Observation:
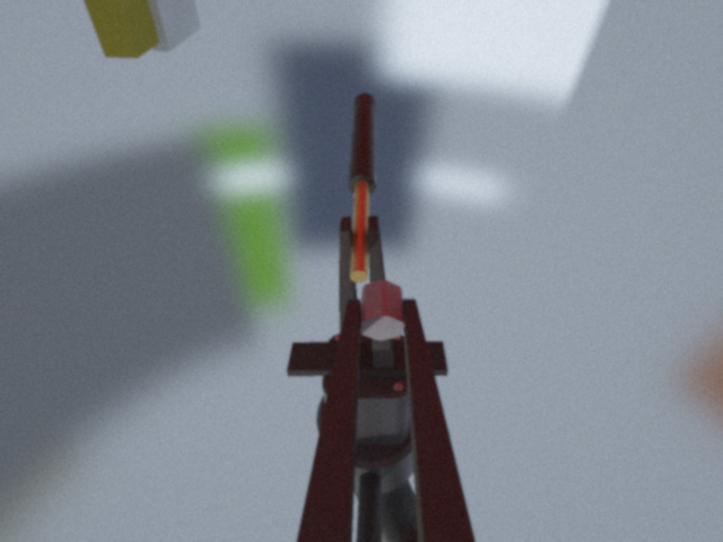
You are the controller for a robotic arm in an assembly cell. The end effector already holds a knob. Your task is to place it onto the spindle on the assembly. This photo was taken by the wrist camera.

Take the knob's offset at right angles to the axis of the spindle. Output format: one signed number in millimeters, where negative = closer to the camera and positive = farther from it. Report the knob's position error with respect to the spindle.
-2

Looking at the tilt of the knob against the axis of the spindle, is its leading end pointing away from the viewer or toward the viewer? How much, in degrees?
Toward, 2 degrees
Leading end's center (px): [381, 292]
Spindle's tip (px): [359, 276]
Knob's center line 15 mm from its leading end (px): [382, 326]
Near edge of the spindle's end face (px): [358, 270]
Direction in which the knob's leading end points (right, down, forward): [0.02, -0.76, 0.64]
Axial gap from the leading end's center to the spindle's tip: 10 mm
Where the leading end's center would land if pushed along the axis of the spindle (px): [381, 273]
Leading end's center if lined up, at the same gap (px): [358, 296]
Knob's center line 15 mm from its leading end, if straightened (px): [381, 326]
